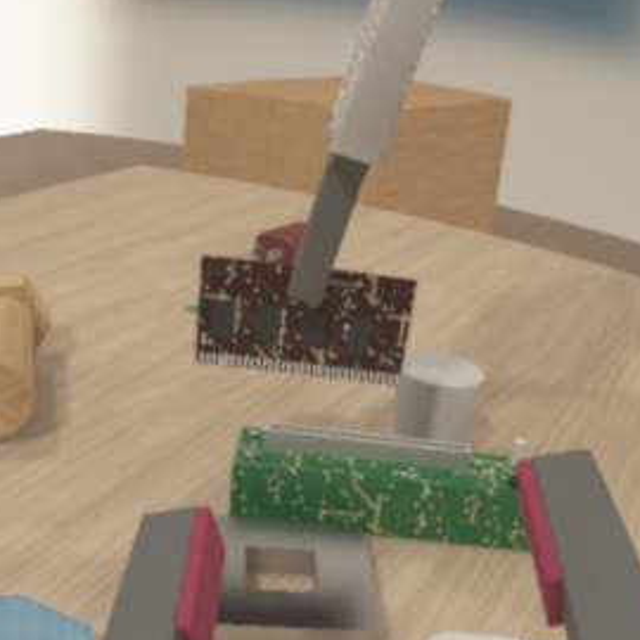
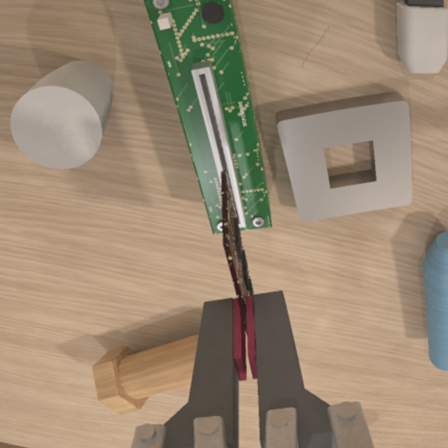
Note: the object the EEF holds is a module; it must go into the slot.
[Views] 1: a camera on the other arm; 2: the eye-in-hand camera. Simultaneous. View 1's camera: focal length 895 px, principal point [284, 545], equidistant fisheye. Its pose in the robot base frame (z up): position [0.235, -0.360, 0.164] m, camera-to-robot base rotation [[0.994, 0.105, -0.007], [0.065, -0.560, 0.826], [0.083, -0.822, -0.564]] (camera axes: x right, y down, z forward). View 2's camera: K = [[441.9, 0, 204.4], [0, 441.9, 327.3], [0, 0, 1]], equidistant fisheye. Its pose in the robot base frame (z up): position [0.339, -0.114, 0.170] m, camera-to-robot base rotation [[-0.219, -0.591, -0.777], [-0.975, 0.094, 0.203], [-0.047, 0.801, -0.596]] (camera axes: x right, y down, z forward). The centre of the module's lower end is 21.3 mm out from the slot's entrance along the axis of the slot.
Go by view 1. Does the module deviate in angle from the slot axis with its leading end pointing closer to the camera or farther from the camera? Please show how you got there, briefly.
If it were straight, the module would be seen about 67° from end-on
It's seen about 65° from end-on
Its tail end leans 67 - 65 = 2° closer to the camera, so its leading end points farther from the camera
Answer: farther
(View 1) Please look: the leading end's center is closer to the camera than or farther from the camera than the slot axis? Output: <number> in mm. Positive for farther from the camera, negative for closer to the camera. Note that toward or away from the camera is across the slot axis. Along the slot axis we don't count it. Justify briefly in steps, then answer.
View 1: leading end at [297, 372], slot at [368, 437]
View 2: leading end at [241, 245], slot at [222, 156]
Let g be the gap along the axis, d the offset away from view 1's camera, and s the offset to the right in view 1
s ≈ -25.4 mm
In view 1 it looks 17.0 mm out along the axis: 0.89 g + 0.45 d + 0.02 s = 17.0
In view 2 it looks 8.0 mm across the axis (right is positive): -0.98 d - 0.19 s = 8.0
Solving: g = 21.3 mm, d = -3.2 mm
Answer: -3.2
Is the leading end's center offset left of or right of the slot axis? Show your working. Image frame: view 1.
Leading end at [297, 372], slot at [368, 437]
Gap along the axis ≈ 21.3 mm
Pushed straight in, it lands at [291, 432]
Its miss has a component of 77.2 px left
Scale that way ≈ 3.03 px/mm
Offset = 77.2 / 3.03 = 25.5 mm
Answer: left
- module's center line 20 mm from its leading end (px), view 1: [303, 315]
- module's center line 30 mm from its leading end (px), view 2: [245, 308]
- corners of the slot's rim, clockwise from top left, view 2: [199, 76], [205, 75], [239, 222], [235, 223]
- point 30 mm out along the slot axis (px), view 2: [220, 206]
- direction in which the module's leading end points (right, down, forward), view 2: [0.01, -0.79, 0.62]
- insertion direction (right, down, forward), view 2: [0.05, -0.80, 0.60]
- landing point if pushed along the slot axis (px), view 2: [240, 209]
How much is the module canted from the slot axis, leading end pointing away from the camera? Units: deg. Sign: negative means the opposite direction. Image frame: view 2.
1
